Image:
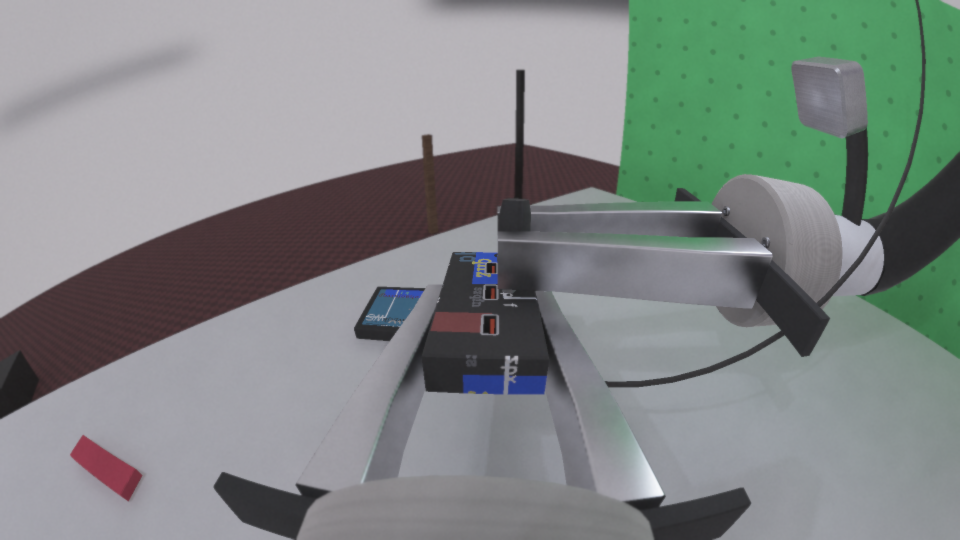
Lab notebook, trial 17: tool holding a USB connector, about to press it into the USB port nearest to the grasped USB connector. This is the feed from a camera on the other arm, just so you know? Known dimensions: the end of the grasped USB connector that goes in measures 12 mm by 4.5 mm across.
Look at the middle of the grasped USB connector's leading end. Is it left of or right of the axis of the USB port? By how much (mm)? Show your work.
Tip at (511, 289), USB port at (490, 292)
Gap along the axis ≈ 2.4 mm
Pushed straight in, it lands at (511, 294)
Its miss has a component of 20.7 px right
Scale that way ≈ 2.41 px/mm
Offset = 20.7 / 2.41 = 8.6 mm
Answer: 8.6 mm right
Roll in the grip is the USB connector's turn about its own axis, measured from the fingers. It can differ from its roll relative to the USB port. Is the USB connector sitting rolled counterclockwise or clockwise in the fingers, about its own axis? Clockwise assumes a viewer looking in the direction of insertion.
clockwise
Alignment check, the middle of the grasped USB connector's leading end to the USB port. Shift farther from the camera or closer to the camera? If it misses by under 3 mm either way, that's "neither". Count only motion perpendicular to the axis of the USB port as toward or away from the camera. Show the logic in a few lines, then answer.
Tip at (511, 289), USB port at (490, 292)
Gap along the axis ≈ 2.4 mm
Pushed straight in, it lands at (511, 294)
Its miss has a component of 1.5 px closer to the camera
Scale that way ≈ 1.11 px/mm
Offset = 1.5 / 1.11 = 1.4 mm
Answer: neither
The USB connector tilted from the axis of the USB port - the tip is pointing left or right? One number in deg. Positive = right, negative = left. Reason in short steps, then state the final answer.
Tip at (511, 289)
30 mm back along its center line: (515, 216)
If it were straight, that would be at (514, 218)
The difference has a component of 1.3 px right
At about 2.6 px/mm, that's 1.3 / 2.6 = 0.5 mm
Its tail end leans asin(0.5 / 30) = 1° that way, so its tip points left
Answer: -1
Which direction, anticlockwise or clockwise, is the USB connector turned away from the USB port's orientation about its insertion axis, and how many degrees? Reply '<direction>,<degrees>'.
clockwise,19
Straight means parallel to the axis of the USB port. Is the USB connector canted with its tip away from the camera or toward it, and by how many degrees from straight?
Tip toward the camera, 9°
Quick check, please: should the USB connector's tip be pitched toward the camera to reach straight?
No
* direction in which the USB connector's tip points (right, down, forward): [-0.03, 0.96, 0.28]
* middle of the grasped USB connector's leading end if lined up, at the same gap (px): (490, 287)
